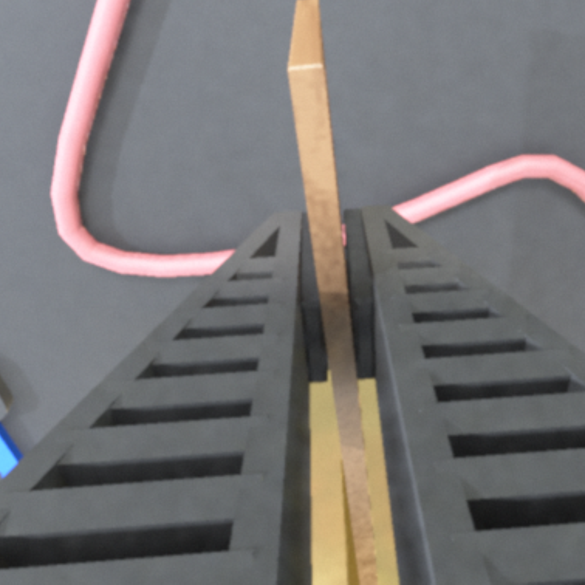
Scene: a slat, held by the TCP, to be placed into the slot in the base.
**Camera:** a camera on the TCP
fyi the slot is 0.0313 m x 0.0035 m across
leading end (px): [363, 508]
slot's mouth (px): [354, 536]
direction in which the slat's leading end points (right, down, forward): [0.08, 0.85, 0.51]
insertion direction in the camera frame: [0.04, 0.86, 0.51]
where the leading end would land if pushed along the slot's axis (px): [364, 524]

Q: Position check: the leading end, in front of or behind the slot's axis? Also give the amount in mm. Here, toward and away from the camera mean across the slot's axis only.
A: behind, 2.0 mm

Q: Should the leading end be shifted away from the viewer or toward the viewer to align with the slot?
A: toward

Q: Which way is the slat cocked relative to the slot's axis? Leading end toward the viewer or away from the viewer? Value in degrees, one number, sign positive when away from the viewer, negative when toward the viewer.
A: 0

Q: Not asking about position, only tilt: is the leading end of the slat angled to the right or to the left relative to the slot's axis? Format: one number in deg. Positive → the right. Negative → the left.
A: +2

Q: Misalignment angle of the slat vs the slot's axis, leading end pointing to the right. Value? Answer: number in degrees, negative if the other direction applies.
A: +2

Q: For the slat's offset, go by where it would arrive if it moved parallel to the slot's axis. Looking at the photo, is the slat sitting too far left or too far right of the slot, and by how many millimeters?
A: Too far right, 1.9 mm
